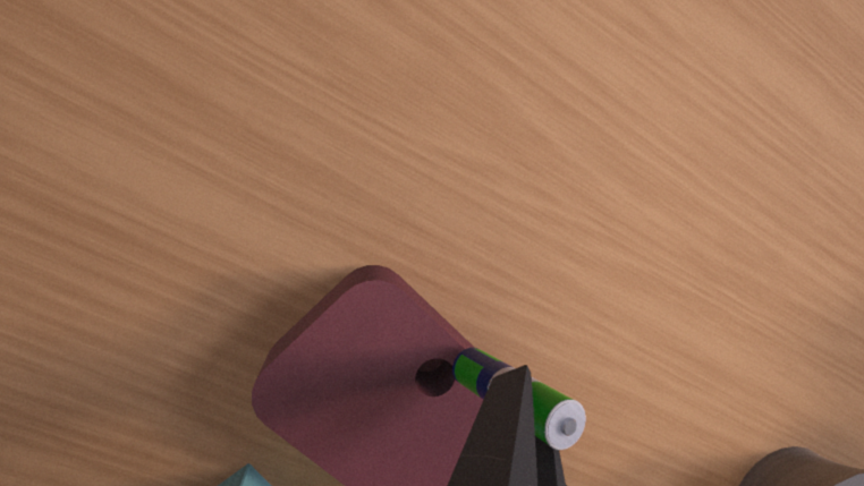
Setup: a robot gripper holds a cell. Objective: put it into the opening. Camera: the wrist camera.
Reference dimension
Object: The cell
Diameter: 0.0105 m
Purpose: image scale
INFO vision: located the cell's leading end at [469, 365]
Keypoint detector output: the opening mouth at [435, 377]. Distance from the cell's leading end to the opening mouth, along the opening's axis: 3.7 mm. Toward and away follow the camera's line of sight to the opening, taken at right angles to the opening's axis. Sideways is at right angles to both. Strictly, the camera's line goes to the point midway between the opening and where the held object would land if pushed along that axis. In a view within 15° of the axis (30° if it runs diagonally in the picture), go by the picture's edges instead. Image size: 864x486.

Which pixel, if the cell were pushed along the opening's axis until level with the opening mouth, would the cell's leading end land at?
[466, 361]
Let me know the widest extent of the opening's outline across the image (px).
41 px
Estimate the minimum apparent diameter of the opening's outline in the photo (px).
37 px
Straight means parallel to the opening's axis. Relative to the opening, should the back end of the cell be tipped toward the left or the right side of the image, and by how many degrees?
Toward the left side, 16 degrees
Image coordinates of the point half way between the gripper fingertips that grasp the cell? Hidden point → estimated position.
[523, 395]
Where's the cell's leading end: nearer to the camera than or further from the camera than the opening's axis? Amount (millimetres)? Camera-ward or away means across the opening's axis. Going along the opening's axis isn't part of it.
Nearer, 1 mm
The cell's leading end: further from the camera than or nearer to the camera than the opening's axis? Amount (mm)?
Nearer, 1 mm
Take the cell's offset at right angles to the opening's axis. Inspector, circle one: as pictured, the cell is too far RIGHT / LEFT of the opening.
Right
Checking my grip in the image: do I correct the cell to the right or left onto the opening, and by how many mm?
Left, 10 mm
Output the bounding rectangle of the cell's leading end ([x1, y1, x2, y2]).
[452, 347, 485, 384]
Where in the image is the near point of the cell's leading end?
[463, 350]
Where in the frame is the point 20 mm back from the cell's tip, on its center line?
[507, 388]
